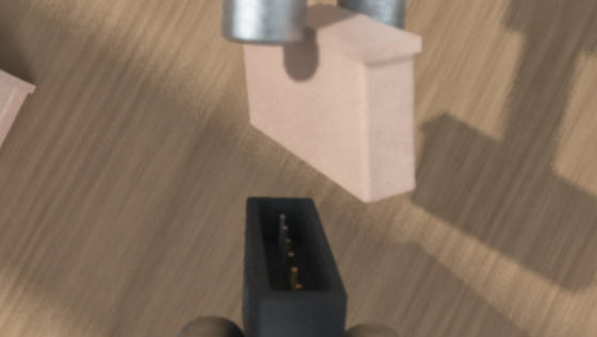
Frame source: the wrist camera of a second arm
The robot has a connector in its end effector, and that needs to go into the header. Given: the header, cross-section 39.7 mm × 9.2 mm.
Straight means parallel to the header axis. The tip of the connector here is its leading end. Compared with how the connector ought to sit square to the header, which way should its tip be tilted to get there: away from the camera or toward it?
Toward it
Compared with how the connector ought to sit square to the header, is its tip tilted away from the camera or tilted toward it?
Away from the camera
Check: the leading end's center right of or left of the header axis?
Right
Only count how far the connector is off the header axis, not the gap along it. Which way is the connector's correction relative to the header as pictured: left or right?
Left
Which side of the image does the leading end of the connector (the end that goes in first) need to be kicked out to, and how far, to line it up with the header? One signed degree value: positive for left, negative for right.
6.7°
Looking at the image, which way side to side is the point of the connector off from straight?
Right
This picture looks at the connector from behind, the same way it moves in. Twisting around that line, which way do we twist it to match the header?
Clockwise.
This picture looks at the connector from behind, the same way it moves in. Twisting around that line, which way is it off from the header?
Counterclockwise.
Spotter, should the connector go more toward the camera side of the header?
No
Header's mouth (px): (290, 238)
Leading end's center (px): (324, 153)
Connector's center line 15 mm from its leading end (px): (319, 61)
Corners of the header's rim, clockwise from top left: (256, 199), (304, 200), (334, 291), (269, 291)
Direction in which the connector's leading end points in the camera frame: [0.04, 0.92, 0.38]
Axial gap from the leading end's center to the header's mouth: 15.6 mm
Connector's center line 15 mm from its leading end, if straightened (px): (330, 58)
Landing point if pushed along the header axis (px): (317, 245)
